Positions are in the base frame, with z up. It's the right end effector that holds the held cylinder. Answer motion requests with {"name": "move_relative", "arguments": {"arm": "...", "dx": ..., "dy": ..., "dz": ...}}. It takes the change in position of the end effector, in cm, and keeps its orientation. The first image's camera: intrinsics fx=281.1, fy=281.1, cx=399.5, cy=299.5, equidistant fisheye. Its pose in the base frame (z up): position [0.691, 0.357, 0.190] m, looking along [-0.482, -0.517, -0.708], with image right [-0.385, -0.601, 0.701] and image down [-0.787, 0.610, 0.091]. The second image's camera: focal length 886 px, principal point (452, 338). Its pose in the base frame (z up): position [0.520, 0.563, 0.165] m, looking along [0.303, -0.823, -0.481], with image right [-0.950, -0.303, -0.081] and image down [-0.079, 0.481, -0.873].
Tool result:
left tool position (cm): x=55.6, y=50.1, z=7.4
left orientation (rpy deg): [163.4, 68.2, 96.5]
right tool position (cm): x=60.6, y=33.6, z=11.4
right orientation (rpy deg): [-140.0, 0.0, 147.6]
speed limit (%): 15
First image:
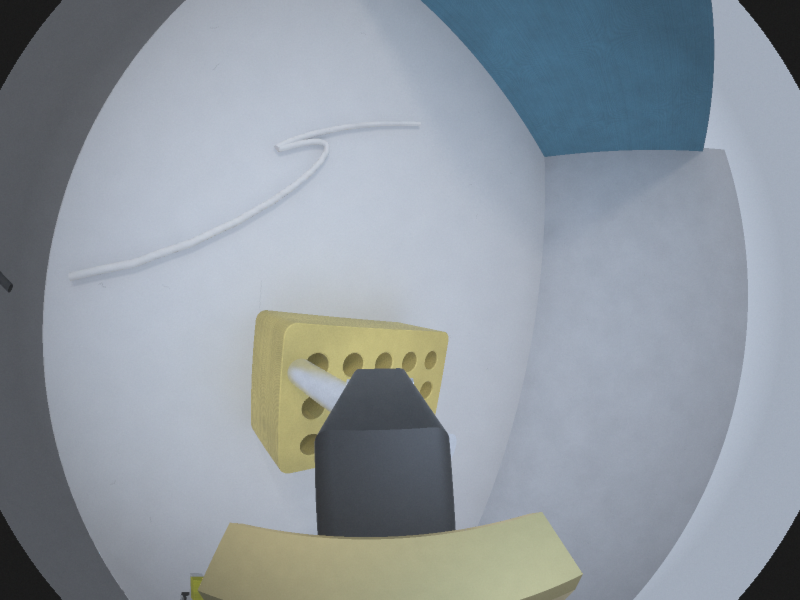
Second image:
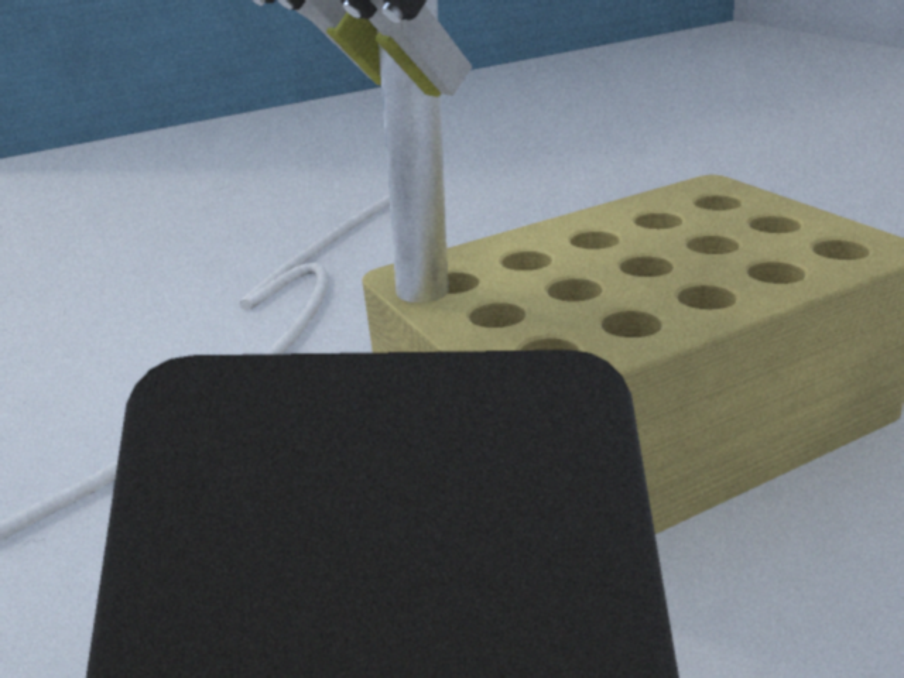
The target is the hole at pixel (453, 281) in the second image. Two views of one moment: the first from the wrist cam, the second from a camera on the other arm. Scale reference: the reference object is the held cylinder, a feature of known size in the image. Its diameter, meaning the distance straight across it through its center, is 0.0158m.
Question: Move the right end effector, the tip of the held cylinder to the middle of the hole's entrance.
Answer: {"name": "move_relative", "arguments": {"arm": "right", "dx": -0.6, "dy": -1.0, "dz": -0.1}}
